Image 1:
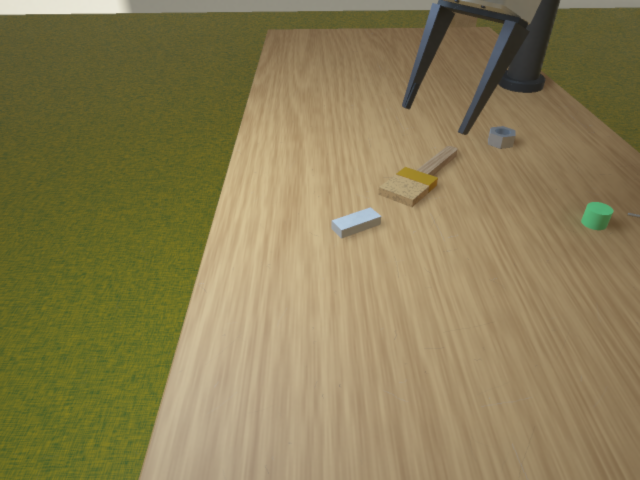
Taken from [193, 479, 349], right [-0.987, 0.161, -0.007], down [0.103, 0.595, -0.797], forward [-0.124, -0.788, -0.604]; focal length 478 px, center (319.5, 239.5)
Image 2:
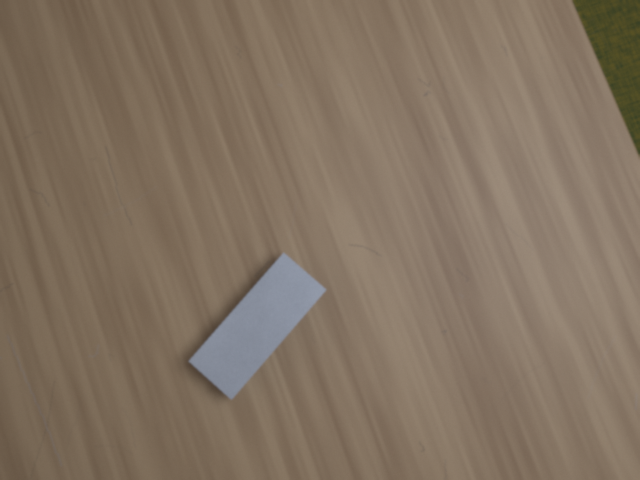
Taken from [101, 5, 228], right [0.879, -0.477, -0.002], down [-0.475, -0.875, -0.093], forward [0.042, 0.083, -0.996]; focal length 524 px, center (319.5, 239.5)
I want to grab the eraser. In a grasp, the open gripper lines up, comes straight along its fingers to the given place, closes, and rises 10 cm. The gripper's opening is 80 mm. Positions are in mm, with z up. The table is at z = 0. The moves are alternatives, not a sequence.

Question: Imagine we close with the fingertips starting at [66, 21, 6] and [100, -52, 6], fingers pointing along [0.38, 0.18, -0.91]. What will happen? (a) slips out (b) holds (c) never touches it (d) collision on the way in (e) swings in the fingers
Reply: b

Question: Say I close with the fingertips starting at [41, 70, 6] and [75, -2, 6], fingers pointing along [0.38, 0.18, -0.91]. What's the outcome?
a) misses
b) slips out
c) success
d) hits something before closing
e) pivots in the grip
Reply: d

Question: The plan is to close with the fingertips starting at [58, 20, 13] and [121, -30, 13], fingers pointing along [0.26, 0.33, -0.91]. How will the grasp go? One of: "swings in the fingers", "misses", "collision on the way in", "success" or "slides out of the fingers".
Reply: slides out of the fingers

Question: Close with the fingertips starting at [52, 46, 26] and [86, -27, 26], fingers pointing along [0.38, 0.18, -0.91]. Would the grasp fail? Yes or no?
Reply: Yes

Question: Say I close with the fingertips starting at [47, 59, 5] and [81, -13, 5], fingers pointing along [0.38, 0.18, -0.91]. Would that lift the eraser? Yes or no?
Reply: Yes

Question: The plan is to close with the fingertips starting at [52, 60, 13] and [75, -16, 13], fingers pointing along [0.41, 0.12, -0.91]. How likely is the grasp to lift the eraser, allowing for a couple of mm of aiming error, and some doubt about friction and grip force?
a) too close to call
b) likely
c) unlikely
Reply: a

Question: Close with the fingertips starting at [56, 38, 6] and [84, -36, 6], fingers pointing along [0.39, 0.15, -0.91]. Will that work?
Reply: Yes.

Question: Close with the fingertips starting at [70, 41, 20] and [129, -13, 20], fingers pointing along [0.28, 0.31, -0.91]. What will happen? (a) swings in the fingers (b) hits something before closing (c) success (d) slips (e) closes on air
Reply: e

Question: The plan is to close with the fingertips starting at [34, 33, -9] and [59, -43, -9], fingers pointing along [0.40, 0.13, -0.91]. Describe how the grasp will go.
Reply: A finger hits the table on the way in.

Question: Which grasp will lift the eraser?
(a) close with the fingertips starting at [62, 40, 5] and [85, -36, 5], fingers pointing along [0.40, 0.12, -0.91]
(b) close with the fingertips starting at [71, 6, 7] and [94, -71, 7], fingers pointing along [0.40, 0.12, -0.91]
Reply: (a)
